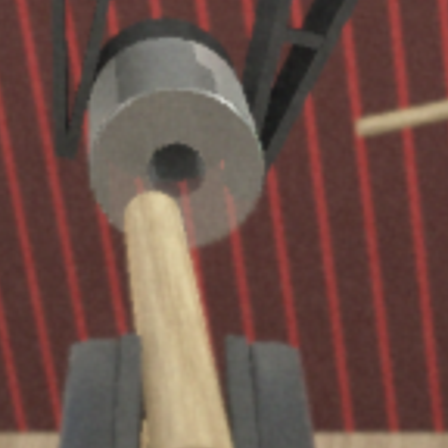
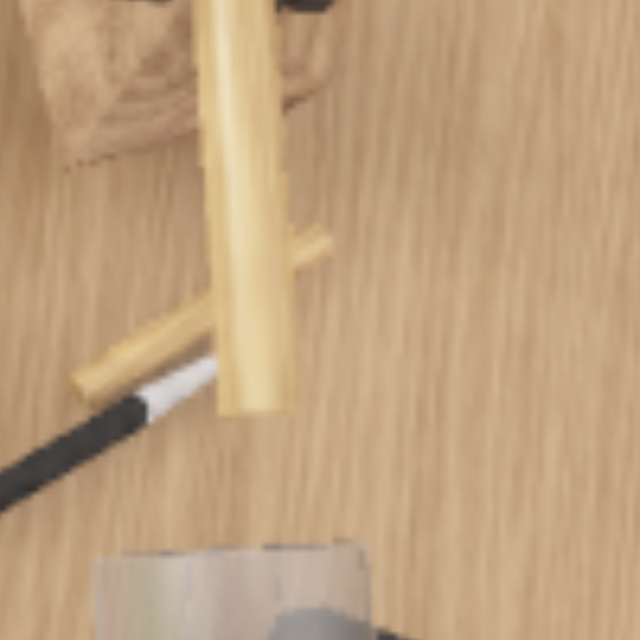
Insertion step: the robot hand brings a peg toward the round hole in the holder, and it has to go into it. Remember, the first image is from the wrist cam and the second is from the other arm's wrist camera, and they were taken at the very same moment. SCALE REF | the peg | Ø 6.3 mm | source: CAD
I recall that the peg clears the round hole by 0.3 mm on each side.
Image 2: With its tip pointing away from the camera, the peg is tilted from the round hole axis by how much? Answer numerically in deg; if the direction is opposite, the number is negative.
3

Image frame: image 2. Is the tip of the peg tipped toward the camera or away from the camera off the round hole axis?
away
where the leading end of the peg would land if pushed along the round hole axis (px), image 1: (148, 182)

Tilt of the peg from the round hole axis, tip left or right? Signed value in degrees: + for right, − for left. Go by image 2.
0

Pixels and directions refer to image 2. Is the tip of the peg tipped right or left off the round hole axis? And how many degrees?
0°
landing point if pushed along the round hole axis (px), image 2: (268, 548)
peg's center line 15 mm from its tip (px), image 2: (247, 218)

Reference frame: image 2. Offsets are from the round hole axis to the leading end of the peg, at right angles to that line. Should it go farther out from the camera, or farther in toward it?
Farther in toward the camera, 2.2 mm.

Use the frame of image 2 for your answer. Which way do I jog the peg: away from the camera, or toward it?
toward
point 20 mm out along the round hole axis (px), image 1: (189, 245)
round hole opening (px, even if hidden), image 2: (229, 549)
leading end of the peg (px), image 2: (260, 414)
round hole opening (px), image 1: (176, 170)

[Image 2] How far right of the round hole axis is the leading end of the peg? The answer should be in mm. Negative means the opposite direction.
2.9

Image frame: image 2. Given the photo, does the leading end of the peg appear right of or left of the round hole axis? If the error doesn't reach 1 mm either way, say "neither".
right
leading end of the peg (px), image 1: (152, 218)
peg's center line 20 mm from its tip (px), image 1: (165, 298)
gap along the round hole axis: 10.2 mm
